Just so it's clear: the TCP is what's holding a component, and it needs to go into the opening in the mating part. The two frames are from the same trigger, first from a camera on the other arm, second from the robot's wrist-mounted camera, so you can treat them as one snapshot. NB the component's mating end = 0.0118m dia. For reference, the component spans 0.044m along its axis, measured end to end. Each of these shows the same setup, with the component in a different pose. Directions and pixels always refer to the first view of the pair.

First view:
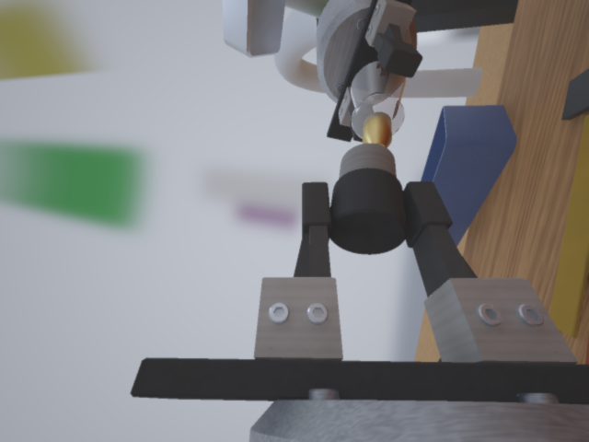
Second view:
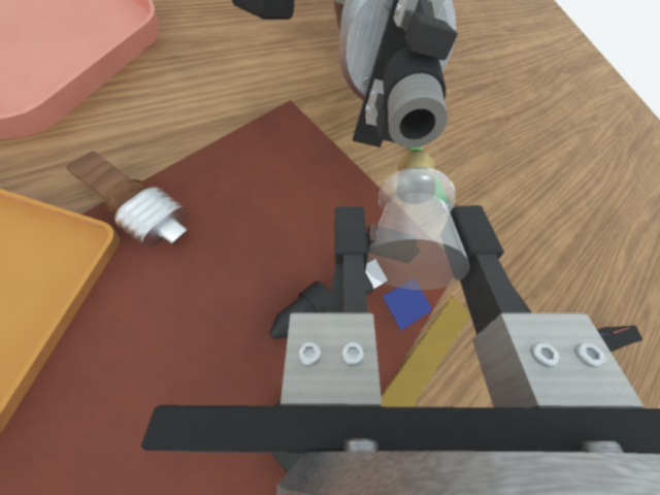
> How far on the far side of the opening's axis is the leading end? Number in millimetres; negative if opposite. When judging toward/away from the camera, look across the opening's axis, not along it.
1.6
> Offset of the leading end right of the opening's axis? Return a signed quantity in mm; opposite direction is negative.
3.8

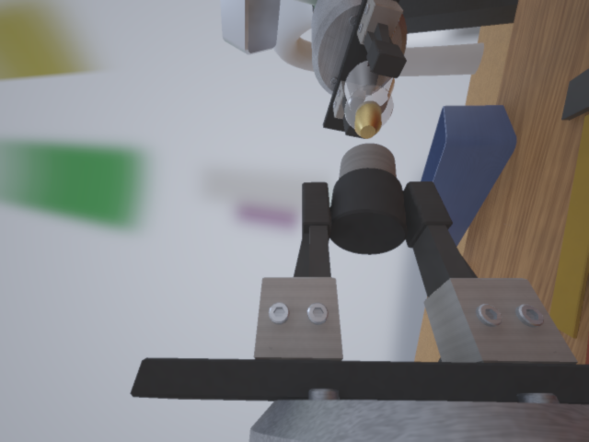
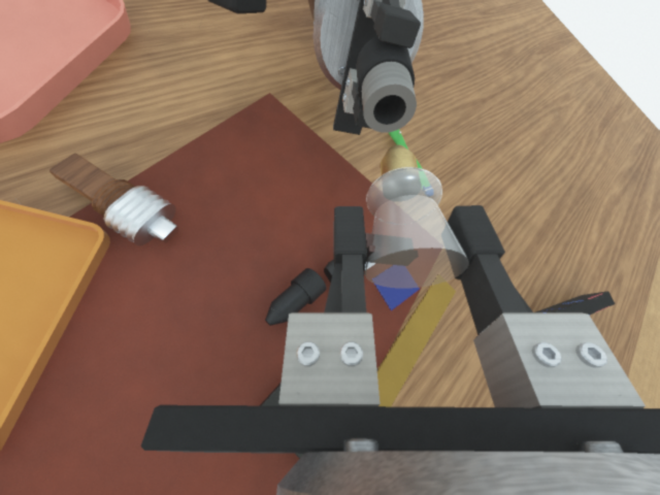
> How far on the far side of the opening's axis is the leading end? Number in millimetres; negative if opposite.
0.0
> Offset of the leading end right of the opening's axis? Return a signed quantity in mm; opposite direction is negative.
0.0

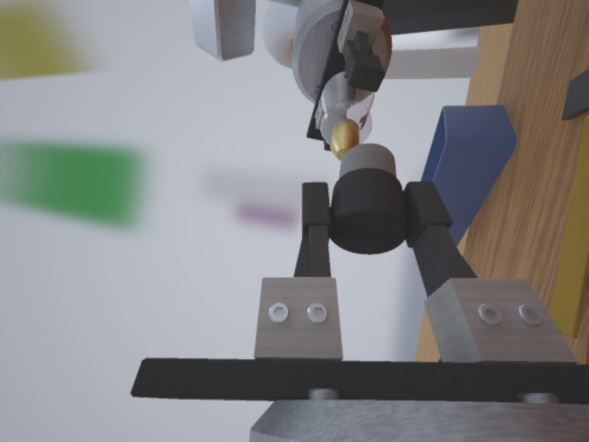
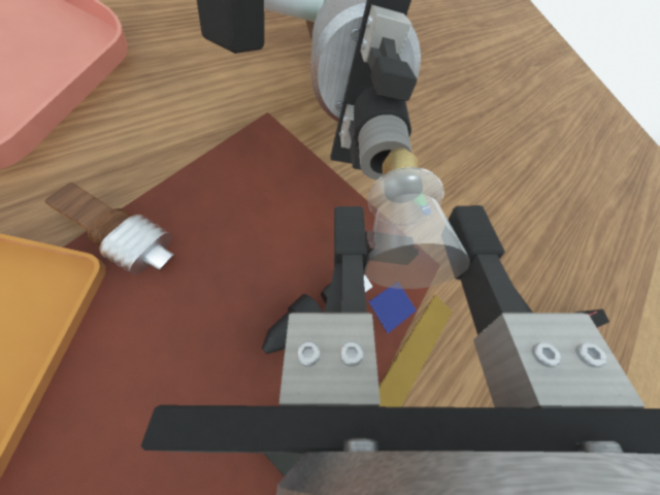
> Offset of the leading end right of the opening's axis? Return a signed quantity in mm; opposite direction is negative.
-8.9

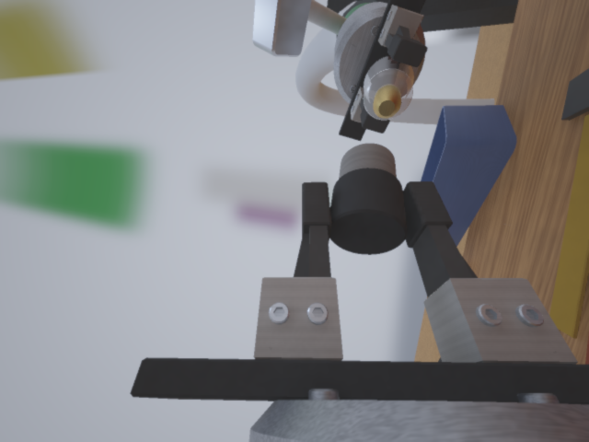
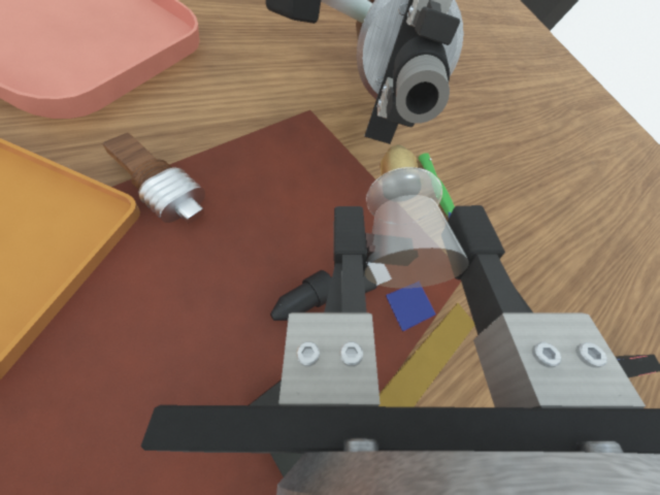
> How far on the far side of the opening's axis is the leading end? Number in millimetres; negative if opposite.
-5.6
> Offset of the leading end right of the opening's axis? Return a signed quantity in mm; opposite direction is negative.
8.0

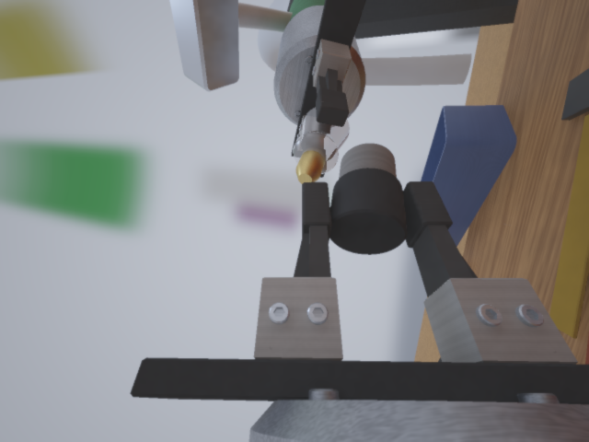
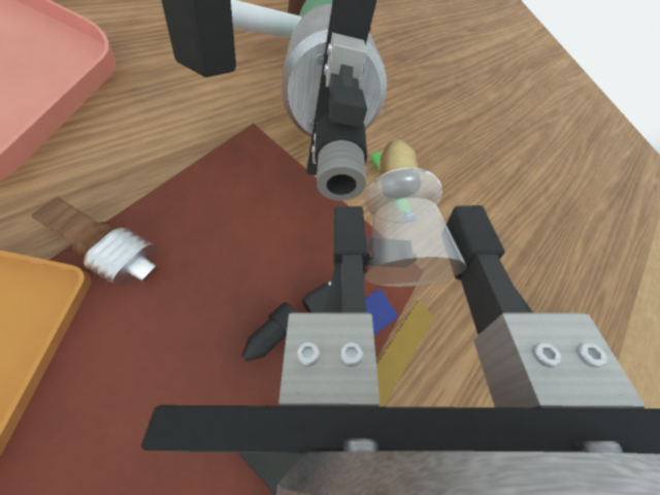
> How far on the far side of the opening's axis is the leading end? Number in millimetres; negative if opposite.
13.1
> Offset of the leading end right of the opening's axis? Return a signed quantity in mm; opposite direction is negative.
-24.2
